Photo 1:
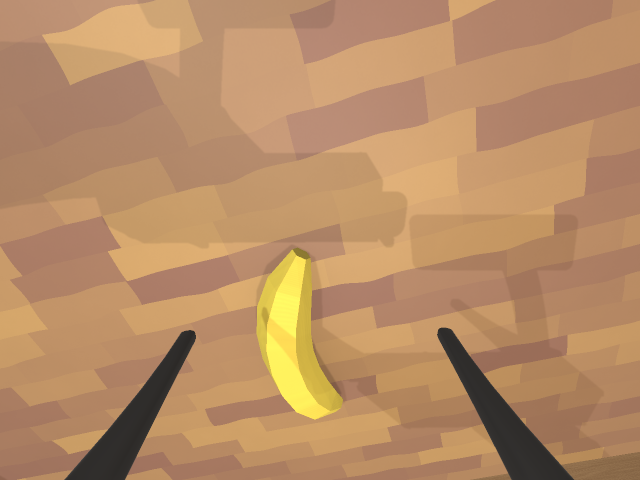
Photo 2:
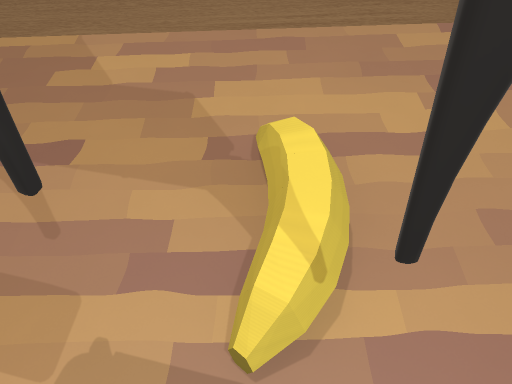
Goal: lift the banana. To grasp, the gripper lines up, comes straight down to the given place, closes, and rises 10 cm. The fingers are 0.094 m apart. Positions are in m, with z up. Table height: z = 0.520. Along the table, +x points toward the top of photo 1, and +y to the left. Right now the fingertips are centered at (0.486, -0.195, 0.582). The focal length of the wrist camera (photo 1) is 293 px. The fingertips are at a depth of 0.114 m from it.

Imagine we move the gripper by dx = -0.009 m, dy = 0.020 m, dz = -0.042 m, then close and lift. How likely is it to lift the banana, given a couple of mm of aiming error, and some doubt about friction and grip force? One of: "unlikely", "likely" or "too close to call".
too close to call
